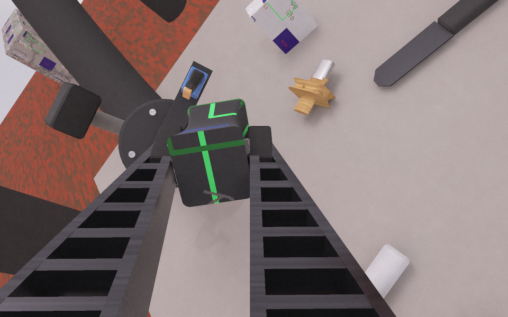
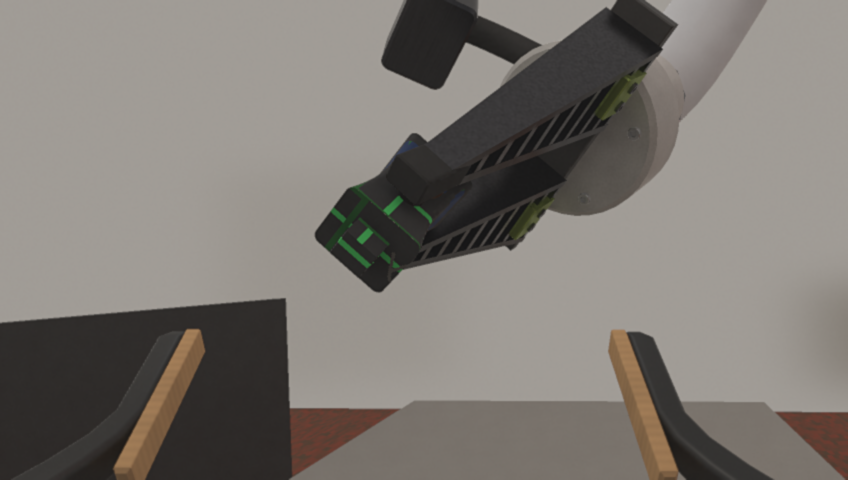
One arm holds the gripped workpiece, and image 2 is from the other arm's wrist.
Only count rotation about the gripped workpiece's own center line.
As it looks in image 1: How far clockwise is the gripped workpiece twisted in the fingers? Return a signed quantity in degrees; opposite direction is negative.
-9.2

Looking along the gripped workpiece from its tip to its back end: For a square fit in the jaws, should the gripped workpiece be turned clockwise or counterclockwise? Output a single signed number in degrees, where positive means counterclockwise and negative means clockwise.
+9.2

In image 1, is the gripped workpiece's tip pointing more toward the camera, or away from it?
away

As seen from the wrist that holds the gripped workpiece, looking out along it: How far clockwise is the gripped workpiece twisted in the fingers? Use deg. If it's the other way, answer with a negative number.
-9.2
